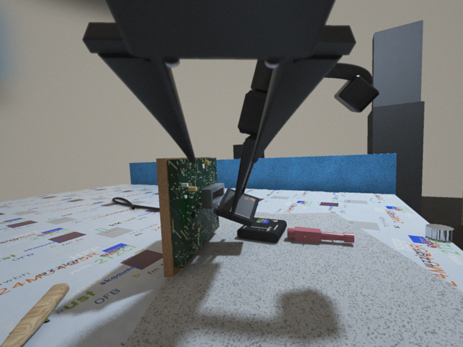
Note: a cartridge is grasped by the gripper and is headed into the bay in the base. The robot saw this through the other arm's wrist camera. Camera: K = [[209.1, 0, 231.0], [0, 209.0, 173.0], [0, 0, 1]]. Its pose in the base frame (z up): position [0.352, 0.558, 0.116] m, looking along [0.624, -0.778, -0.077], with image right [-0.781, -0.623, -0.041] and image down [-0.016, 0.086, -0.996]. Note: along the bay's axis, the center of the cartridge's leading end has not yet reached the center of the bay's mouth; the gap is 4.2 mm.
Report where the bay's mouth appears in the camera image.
(218, 194)

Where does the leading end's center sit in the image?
(221, 200)

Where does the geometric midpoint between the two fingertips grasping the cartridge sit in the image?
(235, 210)

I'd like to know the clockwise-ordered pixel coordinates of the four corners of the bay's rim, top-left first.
(212, 193), (223, 187), (223, 195), (213, 203)

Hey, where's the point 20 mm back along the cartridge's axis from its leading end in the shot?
(235, 205)

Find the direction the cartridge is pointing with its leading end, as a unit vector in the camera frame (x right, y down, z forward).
[-0.94, -0.30, 0.16]

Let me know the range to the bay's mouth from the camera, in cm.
28.5 cm

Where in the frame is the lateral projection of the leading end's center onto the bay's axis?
(221, 194)

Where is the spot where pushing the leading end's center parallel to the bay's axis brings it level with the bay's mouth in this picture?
(218, 200)

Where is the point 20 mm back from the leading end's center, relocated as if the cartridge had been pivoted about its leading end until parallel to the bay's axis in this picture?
(236, 200)

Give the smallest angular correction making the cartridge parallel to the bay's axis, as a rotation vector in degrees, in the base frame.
[-8, 17, -2]

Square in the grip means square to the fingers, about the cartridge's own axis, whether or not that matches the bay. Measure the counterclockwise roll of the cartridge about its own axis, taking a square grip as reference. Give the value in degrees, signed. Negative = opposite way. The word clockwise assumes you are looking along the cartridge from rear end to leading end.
+18

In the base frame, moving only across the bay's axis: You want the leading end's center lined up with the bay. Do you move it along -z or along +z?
+z

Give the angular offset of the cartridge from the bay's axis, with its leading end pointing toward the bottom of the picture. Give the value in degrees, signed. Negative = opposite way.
-18

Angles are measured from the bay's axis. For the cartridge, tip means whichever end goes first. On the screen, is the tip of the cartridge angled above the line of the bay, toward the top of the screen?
Yes

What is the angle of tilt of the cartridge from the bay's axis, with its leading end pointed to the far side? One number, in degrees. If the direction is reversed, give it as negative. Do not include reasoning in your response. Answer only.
-6

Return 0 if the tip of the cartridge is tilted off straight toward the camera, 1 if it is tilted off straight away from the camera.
0

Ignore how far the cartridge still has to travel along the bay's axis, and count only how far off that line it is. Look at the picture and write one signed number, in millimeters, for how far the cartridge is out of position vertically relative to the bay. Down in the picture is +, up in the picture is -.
+8.0 mm

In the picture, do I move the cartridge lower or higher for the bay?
Move it higher in the picture.

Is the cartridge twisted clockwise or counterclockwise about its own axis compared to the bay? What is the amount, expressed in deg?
30° counterclockwise

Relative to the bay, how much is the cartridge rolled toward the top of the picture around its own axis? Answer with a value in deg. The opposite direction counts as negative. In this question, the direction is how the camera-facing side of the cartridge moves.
-30

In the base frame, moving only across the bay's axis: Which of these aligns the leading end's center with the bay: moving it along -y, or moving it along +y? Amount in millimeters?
Can't tell exactly from this view: somewhere between 7.0 mm -y and 12.0 mm +y. I'd look again from closer, or from another side.

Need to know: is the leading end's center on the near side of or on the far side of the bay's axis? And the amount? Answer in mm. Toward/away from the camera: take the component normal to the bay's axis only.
Hard to tell from this view: probably between 5.0 mm to the near side and 14.0 mm to the far side. I'd look again from closer, or from another side.
